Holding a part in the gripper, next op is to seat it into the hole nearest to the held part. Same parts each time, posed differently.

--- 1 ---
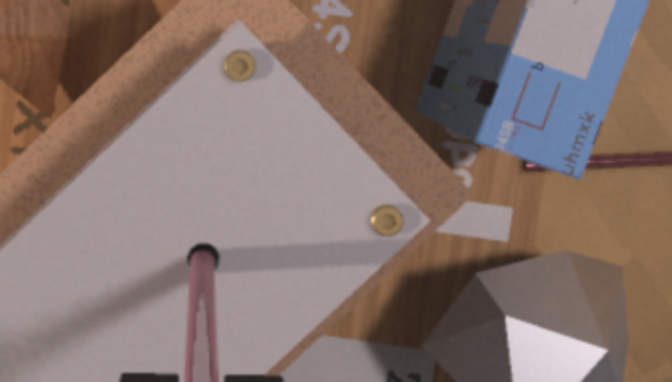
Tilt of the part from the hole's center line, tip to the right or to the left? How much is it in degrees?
0°
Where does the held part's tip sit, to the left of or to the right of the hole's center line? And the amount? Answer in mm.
Left, 0.2 mm
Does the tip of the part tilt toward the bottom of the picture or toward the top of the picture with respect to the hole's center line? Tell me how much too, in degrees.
0°
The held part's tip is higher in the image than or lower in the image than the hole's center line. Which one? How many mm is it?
Lower, 0.5 mm
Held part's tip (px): [202, 262]

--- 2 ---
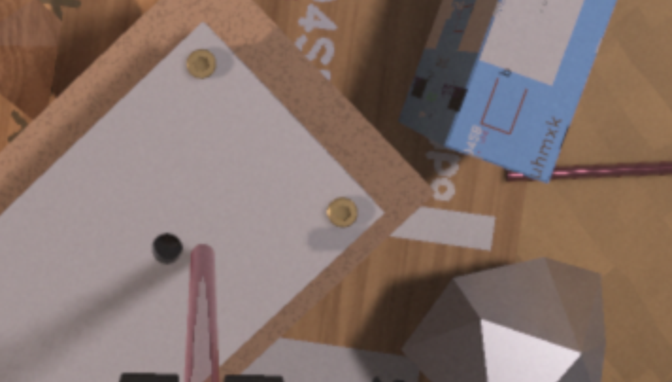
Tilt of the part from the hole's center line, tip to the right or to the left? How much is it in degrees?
Left, 1°
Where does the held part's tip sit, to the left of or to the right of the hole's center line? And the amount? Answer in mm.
Right, 6.9 mm
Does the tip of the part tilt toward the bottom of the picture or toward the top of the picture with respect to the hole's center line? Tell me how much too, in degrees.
Up, 2°
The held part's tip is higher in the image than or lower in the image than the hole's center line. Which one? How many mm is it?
Higher, 0.7 mm
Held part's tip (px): [202, 255]
